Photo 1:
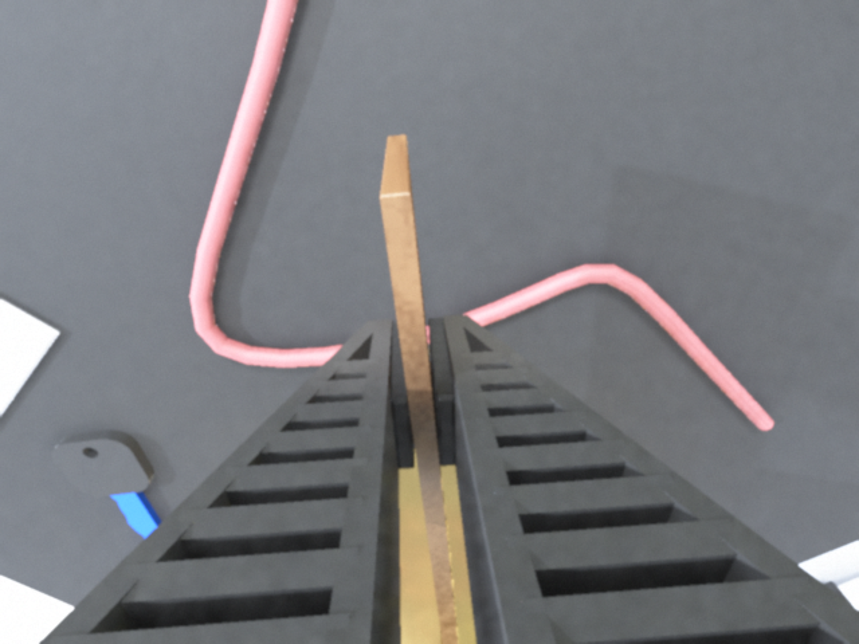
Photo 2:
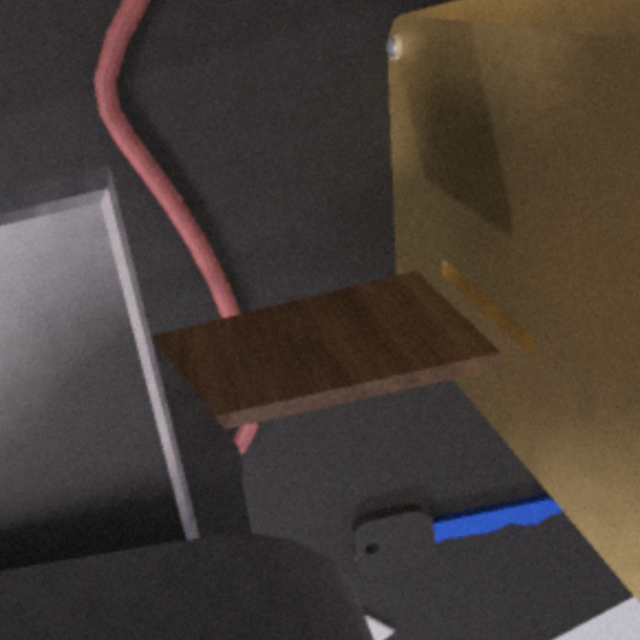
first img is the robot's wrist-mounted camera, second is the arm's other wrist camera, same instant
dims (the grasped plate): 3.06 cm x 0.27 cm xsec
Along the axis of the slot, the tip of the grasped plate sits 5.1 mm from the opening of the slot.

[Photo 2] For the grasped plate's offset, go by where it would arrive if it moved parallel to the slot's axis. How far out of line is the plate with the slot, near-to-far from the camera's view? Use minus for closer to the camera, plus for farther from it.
-1.3 mm
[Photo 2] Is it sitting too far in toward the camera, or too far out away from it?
Too far in toward the camera
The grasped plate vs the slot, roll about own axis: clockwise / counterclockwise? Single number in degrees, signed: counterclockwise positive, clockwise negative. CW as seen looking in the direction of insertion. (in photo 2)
0
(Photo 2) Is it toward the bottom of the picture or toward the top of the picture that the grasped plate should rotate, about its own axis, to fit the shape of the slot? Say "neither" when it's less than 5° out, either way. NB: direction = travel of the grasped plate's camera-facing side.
neither
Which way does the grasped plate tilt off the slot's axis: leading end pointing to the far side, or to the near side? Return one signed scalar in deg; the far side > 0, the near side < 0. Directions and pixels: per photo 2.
-1
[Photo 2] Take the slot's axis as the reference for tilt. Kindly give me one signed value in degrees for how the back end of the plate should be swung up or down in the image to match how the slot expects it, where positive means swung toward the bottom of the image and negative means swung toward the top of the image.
-2°
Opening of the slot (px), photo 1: (445, 584)
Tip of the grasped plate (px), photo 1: (445, 578)
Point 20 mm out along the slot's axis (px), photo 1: (442, 526)
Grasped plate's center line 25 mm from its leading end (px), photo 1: (436, 499)
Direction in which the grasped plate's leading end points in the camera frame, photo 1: [0.08, 0.85, 0.51]
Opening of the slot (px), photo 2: (482, 302)
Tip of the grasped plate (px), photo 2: (454, 313)
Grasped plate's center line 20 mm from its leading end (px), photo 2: (330, 342)
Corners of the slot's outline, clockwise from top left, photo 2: (442, 258), (535, 338), (534, 359), (442, 275)
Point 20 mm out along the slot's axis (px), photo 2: (357, 328)
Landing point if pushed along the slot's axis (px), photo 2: (487, 306)
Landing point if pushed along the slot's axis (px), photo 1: (445, 591)
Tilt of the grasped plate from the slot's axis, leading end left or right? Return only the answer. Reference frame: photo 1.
Right
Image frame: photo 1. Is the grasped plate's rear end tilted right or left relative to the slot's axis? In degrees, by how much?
2° left
